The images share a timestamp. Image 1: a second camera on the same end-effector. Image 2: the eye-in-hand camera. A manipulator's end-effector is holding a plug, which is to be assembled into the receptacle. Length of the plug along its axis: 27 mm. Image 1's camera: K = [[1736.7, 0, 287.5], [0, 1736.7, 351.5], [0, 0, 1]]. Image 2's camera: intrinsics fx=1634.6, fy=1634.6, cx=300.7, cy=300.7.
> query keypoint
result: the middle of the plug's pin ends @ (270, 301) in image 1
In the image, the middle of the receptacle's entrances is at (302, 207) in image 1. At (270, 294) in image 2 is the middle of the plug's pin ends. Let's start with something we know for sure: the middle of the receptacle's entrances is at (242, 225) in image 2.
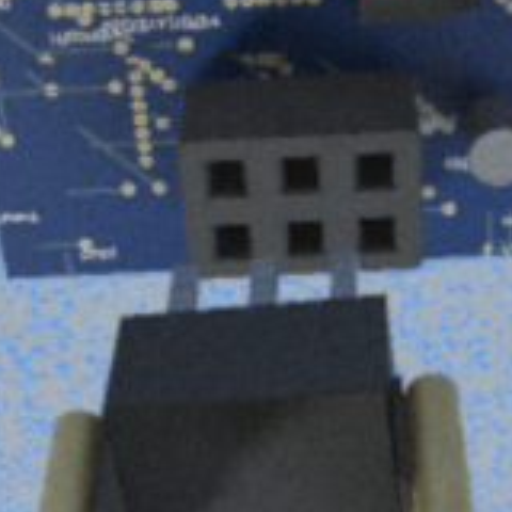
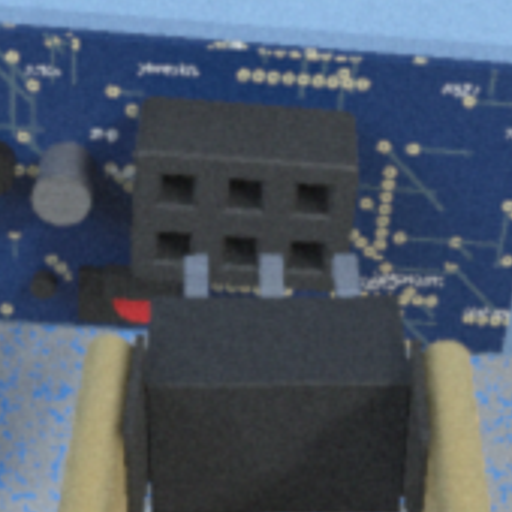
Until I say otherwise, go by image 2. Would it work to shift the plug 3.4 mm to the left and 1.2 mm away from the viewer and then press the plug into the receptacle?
No. Twist the plug 4 degrees clockwise, as seen from its tail end. Then make that move, and guide it straight in.
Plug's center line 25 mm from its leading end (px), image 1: (257, 460)
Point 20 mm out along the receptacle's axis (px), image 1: (302, 311)
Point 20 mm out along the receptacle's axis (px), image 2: (238, 325)
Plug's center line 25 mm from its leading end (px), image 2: (277, 440)
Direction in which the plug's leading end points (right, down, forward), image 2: [-0.04, -0.57, 0.82]
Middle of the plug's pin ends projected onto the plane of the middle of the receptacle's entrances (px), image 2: (271, 217)
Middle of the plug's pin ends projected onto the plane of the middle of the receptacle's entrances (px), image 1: (273, 219)
